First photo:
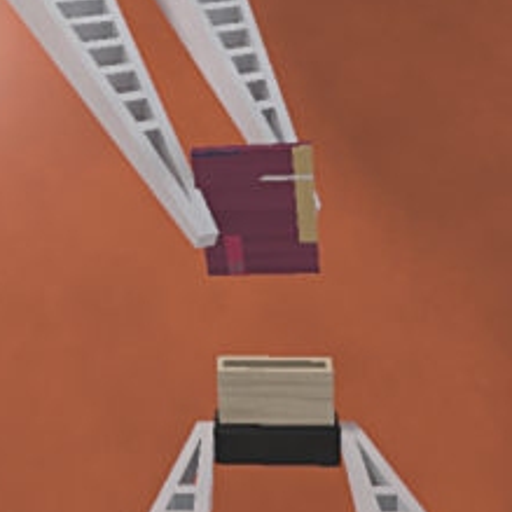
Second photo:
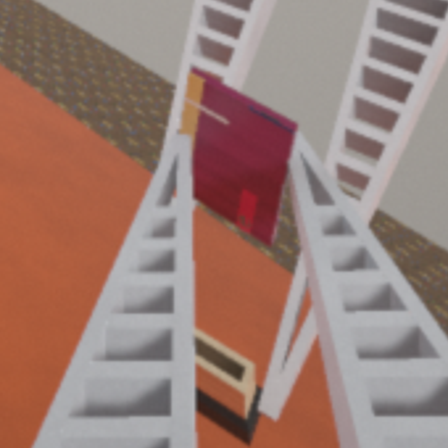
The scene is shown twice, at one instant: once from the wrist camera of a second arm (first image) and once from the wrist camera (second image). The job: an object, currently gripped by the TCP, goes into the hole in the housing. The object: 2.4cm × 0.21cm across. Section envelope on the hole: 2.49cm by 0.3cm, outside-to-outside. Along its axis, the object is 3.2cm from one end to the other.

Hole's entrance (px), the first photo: [274, 364]
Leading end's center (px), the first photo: [263, 272]
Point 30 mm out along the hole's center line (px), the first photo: [270, 246]
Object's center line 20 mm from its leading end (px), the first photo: [255, 196]
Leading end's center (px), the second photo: [221, 212]
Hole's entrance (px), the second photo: [192, 342]
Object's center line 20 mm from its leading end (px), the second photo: [234, 141]
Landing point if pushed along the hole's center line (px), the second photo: [226, 280]
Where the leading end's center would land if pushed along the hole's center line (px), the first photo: [267, 403]
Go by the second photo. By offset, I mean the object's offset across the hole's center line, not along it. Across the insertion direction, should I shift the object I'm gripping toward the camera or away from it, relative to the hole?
I should shift it toward the camera.
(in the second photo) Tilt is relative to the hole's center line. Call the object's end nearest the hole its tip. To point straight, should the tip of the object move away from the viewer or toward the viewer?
away
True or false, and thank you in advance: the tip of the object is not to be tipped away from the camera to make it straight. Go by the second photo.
False
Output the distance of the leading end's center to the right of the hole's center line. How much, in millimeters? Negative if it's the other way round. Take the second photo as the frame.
9
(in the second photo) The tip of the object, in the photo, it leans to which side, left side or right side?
left
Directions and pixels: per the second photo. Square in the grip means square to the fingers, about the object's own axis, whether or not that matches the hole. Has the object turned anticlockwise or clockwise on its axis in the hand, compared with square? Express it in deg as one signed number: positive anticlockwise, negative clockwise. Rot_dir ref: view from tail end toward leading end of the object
-29
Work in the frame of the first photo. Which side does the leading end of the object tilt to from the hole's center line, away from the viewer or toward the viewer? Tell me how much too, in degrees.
Away, 16 degrees
